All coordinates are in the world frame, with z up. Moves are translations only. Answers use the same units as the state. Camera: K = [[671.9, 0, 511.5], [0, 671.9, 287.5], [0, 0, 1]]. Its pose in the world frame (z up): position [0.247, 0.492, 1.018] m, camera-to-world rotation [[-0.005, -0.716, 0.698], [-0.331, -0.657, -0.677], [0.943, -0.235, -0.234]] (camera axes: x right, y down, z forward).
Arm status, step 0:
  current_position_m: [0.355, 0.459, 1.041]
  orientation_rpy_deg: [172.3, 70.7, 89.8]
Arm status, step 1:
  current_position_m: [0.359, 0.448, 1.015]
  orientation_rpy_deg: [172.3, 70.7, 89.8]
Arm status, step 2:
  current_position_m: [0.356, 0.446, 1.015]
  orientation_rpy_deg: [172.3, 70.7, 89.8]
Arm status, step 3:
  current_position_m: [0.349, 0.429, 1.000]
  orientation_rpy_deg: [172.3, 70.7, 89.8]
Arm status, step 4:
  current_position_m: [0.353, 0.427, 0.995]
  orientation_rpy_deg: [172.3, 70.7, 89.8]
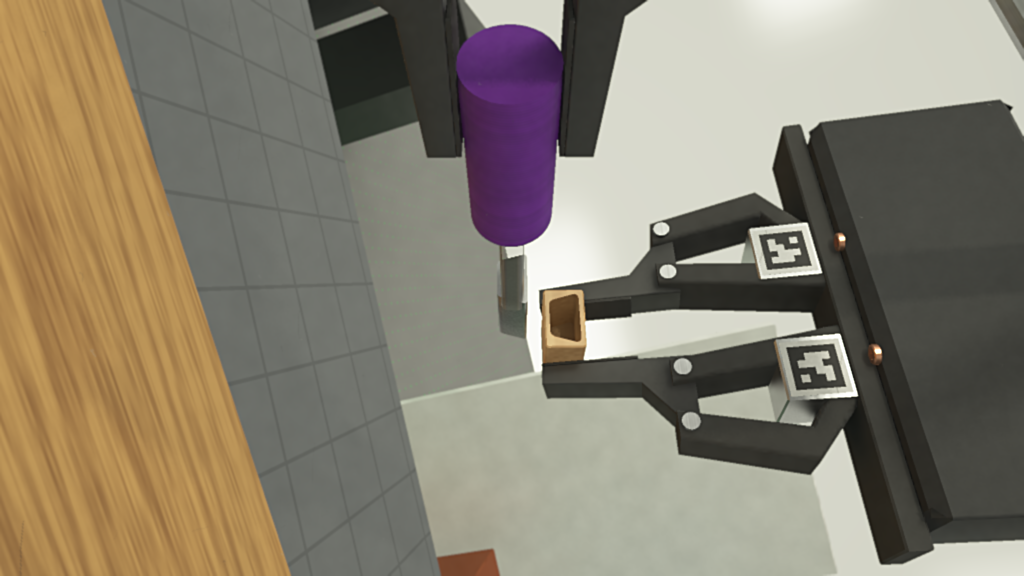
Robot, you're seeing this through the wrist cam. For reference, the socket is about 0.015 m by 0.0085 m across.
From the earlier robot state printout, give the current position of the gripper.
[0.353, 0.427, 0.995]
